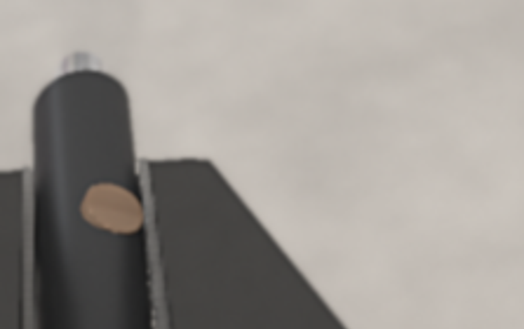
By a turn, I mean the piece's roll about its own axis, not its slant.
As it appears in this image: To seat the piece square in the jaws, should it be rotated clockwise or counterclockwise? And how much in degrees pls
Counterclockwise, 25°

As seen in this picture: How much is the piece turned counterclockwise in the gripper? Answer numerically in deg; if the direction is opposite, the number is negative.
-25

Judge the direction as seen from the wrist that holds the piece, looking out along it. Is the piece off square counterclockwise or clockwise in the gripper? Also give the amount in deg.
Clockwise, 25°
